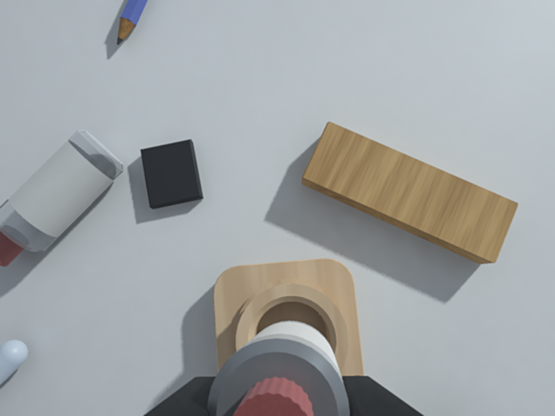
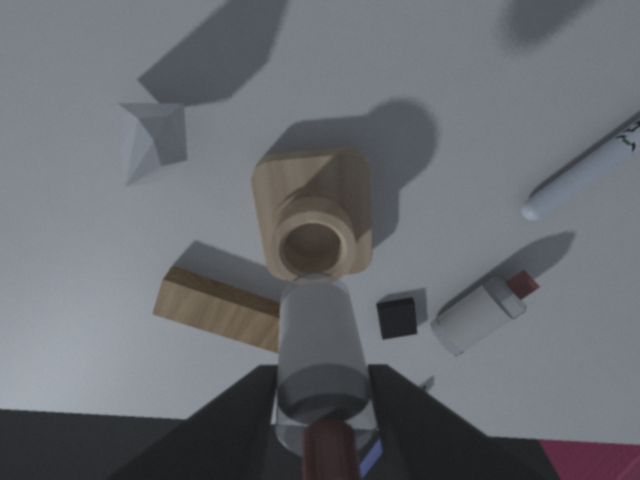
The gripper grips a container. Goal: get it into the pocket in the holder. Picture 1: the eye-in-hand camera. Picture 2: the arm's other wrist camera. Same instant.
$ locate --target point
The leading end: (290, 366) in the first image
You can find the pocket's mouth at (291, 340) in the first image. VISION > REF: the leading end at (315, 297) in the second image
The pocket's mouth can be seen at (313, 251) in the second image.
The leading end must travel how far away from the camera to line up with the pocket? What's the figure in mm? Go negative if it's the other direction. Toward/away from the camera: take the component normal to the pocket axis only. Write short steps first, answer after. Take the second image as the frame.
Leading end at (315, 297), pocket at (313, 251)
Gap along the axis ≈ 35.9 mm
Pushed straight in, it lands at (314, 247)
Its miss has a component of 4.5 px nearer to the camera
Scale that way ≈ 1.94 px/mm
Offset = 4.5 / 1.94 = 2.3 mm
Answer: 2.3
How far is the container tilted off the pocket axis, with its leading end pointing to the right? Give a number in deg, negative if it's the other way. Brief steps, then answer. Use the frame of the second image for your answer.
Leading end at (315, 297)
50 mm back along its center line: (328, 436)
If it were straight, that would be at (316, 435)
The difference has a component of 11.7 px to the right
At about 4.42 px/mm, that's 11.7 / 4.42 = 2.6 mm
Its rear end leans asin(2.6 / 50) = 3° that way, so its leading end points to the left
Answer: -3
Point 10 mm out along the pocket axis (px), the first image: (292, 344)
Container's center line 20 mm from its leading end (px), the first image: (286, 380)
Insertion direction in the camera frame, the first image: [0.02, 0.16, 0.99]
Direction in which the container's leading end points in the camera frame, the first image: [0.07, 0.17, 0.98]
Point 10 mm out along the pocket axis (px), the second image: (313, 263)
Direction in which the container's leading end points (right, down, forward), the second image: [-0.07, -0.49, 0.87]
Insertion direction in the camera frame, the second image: [-0.02, -0.48, 0.88]
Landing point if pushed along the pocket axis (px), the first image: (289, 347)
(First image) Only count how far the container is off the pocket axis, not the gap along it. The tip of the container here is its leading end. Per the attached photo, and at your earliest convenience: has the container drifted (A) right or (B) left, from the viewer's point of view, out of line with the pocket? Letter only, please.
B
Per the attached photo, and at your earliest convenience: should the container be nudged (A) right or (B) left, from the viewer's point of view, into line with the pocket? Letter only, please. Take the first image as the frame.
A
